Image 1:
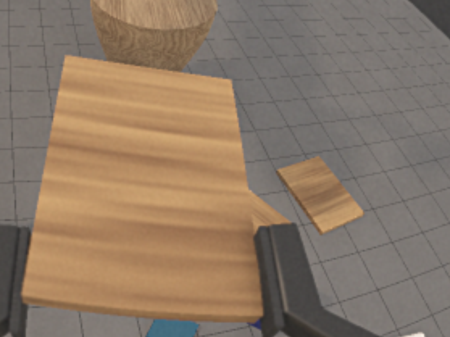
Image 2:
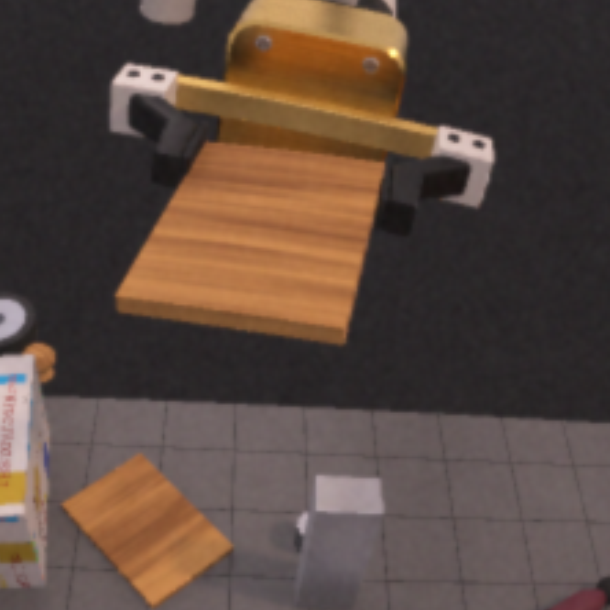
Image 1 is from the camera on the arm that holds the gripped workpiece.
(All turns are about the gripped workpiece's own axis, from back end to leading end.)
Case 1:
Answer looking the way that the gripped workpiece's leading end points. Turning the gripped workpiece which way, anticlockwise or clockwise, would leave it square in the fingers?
anticlockwise
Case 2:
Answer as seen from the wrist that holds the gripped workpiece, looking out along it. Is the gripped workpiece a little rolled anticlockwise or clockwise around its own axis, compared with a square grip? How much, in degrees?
8 deg clockwise
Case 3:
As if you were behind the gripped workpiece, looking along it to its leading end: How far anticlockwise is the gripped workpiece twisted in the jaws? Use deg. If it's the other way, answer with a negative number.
-8
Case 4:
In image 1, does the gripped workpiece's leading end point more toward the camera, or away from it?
away
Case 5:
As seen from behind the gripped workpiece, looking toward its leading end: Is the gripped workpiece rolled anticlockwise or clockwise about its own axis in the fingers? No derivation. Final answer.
clockwise
